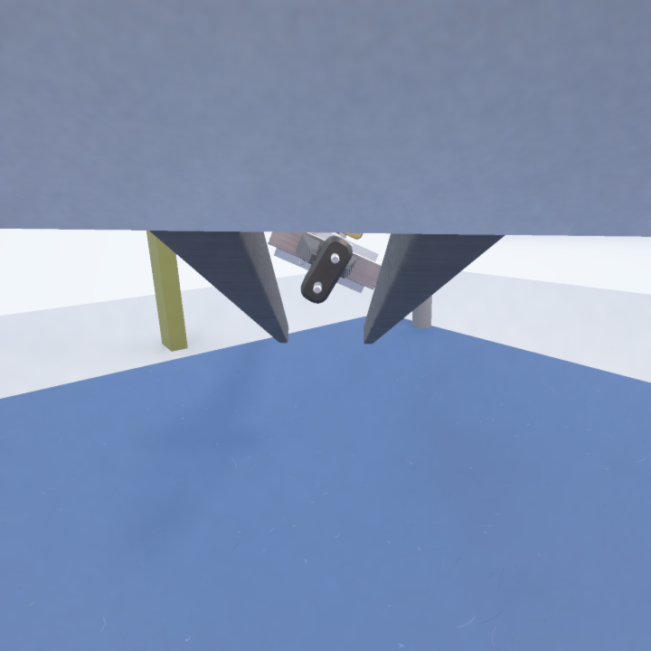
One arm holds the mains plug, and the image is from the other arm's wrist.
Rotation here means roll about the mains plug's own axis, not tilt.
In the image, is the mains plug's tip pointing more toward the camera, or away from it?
Toward
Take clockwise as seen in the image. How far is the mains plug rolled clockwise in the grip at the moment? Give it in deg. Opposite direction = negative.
7
